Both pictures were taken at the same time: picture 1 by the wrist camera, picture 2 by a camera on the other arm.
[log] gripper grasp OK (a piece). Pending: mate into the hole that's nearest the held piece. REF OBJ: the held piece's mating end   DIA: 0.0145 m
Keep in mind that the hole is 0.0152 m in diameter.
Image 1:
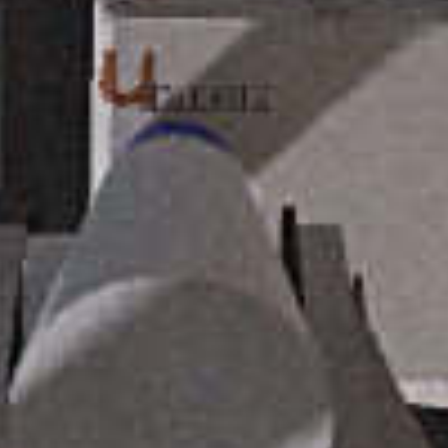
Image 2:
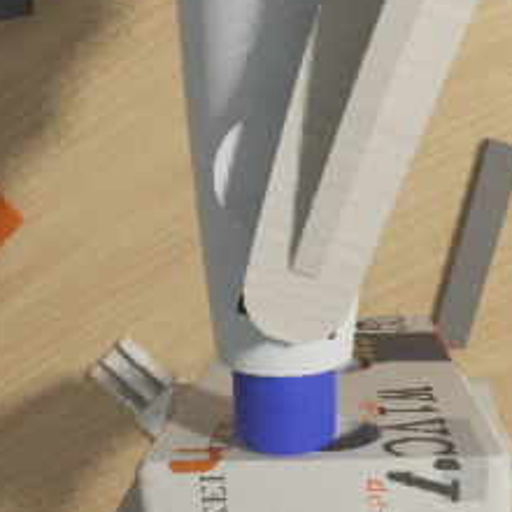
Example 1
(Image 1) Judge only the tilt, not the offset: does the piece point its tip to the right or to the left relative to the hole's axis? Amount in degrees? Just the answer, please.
7° right
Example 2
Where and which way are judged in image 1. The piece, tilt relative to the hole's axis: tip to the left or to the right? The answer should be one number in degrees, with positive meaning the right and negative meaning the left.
+7
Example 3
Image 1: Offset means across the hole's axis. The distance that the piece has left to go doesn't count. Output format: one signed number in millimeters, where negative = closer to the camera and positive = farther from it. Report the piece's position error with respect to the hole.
-7
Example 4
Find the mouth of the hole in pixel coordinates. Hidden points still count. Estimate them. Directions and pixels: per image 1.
[197, 216]
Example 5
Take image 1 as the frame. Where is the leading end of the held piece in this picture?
[176, 174]
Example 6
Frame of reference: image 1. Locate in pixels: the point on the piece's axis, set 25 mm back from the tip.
[174, 254]
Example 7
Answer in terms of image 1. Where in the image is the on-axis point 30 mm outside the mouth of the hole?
[232, 313]
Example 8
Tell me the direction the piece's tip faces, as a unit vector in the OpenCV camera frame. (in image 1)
[-0.08, -0.38, 0.92]
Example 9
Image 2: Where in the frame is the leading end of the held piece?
[285, 433]
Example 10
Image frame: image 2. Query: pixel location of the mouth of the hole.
[327, 432]
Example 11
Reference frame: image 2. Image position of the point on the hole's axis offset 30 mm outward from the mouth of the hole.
[323, 227]
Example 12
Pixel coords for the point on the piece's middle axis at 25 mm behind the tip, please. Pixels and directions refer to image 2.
[283, 262]
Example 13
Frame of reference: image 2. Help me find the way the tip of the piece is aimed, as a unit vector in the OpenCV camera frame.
[-0.04, 0.92, 0.39]
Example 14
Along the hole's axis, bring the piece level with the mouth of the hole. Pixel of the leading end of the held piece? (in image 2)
[285, 440]
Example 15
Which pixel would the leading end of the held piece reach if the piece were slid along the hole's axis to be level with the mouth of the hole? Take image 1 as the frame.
[175, 171]
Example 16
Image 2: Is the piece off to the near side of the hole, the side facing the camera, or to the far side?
near
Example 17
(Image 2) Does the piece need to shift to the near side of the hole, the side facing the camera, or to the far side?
far
